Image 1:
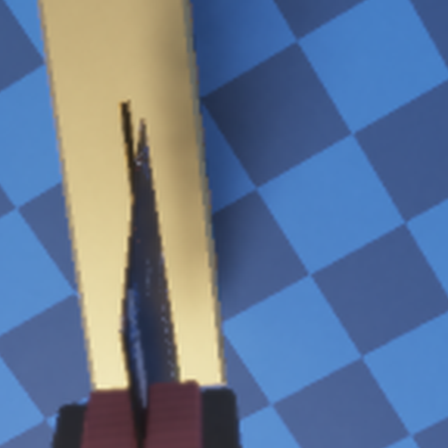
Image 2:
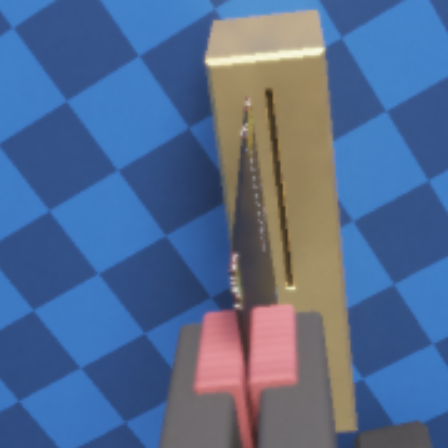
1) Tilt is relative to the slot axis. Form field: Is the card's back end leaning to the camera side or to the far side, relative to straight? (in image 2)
The back end leans 2° to the camera side.
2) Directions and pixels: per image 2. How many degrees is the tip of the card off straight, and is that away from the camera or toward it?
2°, away from the camera
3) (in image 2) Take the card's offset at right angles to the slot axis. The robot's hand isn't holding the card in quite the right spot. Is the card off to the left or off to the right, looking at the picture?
It's off to the left.
